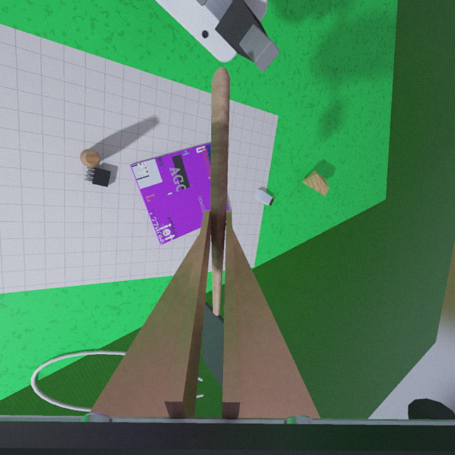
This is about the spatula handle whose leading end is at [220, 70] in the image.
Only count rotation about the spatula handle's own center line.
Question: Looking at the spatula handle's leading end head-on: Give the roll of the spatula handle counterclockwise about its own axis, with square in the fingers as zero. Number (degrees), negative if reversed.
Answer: 30.2
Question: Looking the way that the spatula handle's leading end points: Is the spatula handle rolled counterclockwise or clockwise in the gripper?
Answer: clockwise
